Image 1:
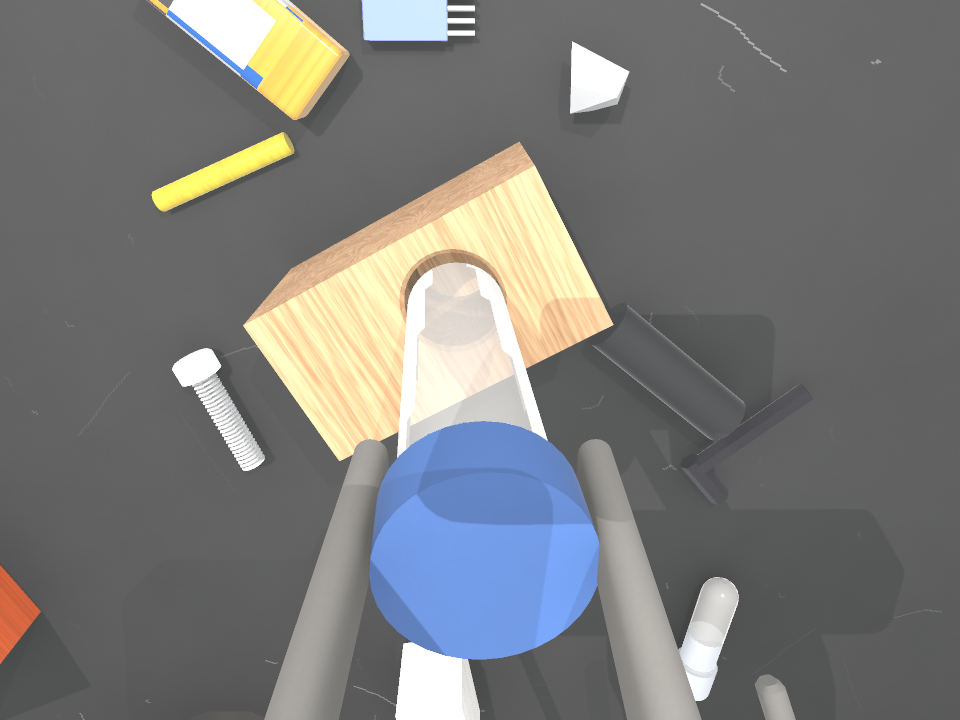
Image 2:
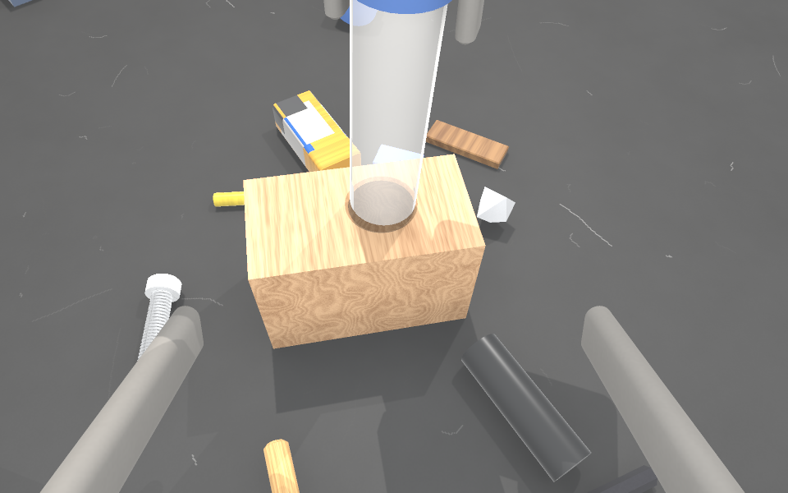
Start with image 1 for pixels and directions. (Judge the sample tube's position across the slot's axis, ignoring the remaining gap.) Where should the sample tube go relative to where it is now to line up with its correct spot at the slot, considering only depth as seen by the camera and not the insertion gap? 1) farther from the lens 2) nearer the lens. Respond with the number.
2

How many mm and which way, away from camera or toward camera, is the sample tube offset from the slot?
1 mm away from the camera.

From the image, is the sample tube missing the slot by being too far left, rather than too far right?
No

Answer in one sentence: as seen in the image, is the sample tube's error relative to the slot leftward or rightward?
Its error is rightward.

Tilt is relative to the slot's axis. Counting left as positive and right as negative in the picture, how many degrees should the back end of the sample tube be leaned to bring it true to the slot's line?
3°
